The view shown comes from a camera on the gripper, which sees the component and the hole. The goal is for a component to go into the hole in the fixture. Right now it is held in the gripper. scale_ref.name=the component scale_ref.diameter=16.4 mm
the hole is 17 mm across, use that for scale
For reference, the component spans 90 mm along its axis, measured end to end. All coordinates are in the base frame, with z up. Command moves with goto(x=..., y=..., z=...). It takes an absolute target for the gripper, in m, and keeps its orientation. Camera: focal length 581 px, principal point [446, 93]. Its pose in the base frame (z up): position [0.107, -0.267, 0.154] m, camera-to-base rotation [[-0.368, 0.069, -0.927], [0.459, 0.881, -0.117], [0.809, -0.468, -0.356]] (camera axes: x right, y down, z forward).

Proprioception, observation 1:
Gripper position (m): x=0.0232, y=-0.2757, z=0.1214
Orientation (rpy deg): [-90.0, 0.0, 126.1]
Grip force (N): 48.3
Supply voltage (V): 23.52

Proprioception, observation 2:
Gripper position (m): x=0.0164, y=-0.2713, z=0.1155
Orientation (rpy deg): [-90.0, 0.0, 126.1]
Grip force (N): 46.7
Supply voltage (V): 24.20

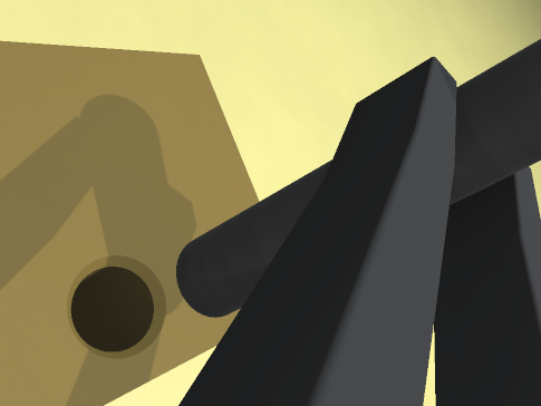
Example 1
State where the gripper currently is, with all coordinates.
x=0.0164, y=-0.2713, z=0.1155

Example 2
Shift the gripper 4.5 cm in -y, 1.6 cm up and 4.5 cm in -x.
goto(x=-0.0286, y=-0.3163, z=0.1315)

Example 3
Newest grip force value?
46.7 N
